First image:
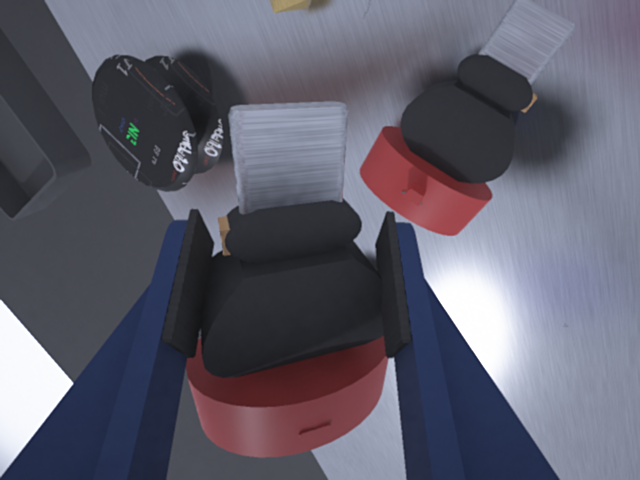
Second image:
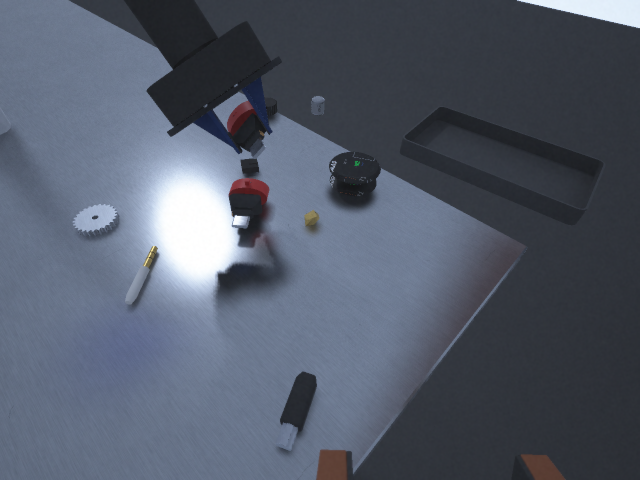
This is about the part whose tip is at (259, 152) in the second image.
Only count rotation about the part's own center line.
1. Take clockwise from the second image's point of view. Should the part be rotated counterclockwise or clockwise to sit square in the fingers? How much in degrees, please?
Clockwise, 17°

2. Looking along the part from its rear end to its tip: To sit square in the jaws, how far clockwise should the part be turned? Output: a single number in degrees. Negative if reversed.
-17

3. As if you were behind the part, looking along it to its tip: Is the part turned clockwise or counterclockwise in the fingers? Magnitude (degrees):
Clockwise, 17°

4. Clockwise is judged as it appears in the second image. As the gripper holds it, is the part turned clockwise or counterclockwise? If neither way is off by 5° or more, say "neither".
Counterclockwise
